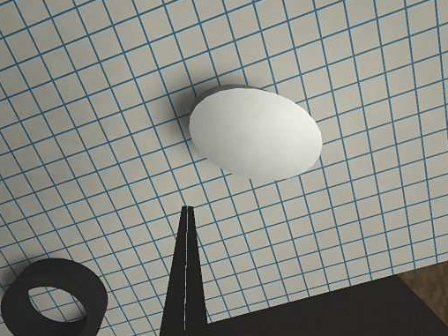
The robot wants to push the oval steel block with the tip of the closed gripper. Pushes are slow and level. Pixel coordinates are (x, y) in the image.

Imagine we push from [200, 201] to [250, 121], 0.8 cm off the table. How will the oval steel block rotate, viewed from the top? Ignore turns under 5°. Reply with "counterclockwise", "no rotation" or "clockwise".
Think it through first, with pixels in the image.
In the image, it goes mostly up.
The center of mass is at [250, 130]. Projected to the push's height, it's at [247, 126].
The push's line passes through the center of mass.
Pushing up, through the center of mass, slides it with almost no turn.
Answer: no rotation
